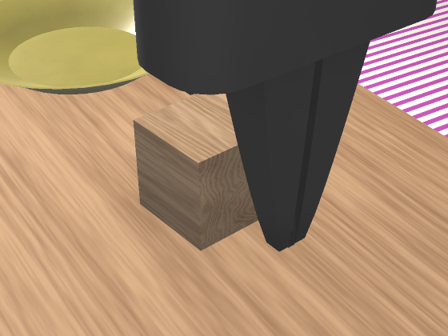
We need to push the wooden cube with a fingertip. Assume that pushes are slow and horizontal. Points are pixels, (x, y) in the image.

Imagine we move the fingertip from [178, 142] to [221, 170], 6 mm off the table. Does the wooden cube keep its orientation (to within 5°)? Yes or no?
No
